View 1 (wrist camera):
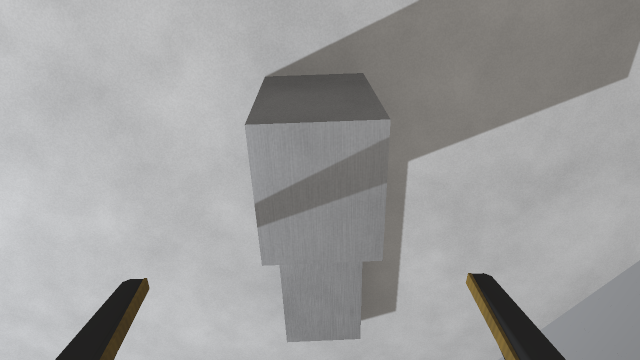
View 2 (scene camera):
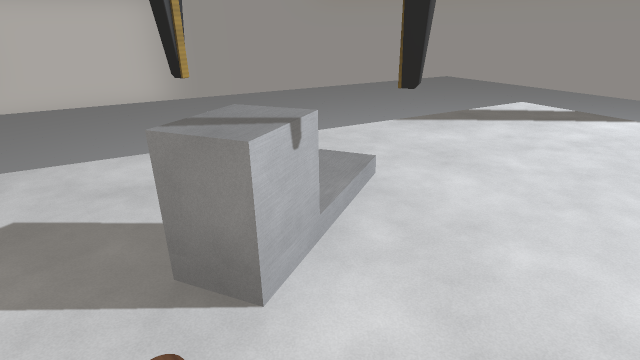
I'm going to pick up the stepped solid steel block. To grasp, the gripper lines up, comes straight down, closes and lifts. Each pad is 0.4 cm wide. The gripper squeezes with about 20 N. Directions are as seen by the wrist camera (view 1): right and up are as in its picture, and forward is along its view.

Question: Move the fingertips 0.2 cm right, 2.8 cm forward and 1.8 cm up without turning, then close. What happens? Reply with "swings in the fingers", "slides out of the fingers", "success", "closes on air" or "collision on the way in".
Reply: success

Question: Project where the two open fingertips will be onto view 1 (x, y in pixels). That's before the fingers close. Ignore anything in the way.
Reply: (184, 217) and (445, 214)

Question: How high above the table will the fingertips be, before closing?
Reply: 4.1 cm

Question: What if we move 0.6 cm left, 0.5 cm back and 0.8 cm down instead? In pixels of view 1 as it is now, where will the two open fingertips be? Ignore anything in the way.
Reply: (122, 312) and (453, 306)

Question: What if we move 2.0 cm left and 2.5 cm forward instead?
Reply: (126, 265) and (392, 261)

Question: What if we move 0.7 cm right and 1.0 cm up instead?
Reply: (171, 251) and (489, 247)

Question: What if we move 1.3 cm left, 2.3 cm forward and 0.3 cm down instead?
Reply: (141, 275) and (411, 271)
